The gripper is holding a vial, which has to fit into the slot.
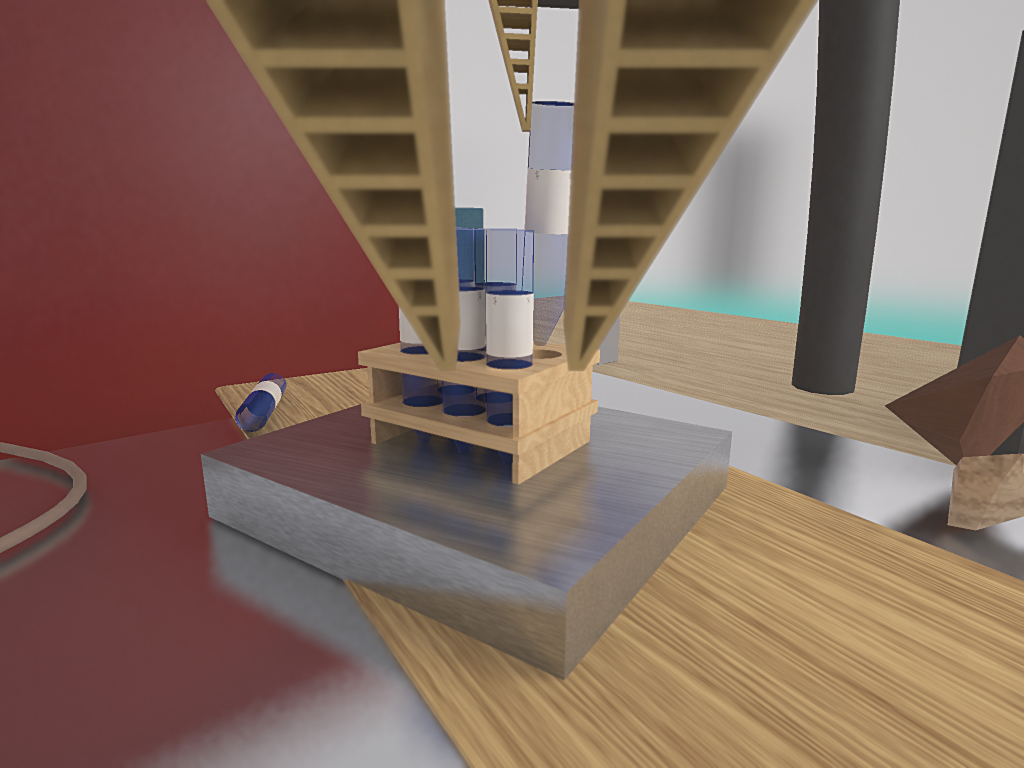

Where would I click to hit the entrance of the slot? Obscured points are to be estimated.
[540, 354]
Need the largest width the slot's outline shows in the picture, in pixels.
43
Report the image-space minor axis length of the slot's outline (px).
9
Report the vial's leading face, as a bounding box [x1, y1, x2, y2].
[534, 343, 545, 346]
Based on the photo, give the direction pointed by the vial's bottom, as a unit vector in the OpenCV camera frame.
[-0.04, 0.94, 0.33]
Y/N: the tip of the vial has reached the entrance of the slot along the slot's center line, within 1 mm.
no
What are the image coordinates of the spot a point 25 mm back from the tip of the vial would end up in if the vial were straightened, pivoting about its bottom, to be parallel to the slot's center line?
[541, 290]
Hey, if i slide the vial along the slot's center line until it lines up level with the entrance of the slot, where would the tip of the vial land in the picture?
[540, 354]
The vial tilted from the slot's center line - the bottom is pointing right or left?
left
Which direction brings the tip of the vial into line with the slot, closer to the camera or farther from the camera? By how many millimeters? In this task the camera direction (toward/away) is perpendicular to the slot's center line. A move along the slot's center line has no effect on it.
Can't tell exactly from this view: somewhere between 4.0 mm closer and 6.0 mm farther. A closer look or another angle would help.
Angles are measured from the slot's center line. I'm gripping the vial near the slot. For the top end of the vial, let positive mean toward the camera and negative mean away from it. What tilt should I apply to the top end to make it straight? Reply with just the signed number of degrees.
-4
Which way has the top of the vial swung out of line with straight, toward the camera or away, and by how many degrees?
Toward the camera, 4°
